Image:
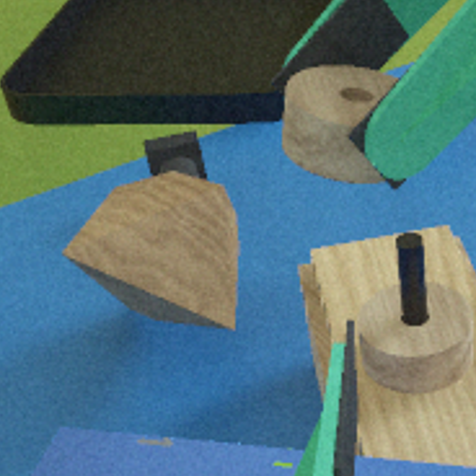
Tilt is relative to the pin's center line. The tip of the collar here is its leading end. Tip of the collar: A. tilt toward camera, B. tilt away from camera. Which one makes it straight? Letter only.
B

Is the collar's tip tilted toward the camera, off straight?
Yes.

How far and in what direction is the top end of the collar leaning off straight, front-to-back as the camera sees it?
2.4° away from the camera

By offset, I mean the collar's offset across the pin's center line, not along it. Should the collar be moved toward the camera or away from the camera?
away from the camera

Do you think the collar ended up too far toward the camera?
Yes

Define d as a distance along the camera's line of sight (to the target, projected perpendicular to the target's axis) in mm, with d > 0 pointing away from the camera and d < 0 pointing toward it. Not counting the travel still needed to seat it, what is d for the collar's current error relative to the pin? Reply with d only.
-3

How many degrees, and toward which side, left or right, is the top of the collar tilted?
12.5 degrees, right

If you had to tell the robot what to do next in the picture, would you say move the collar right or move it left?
I'd say move it right.
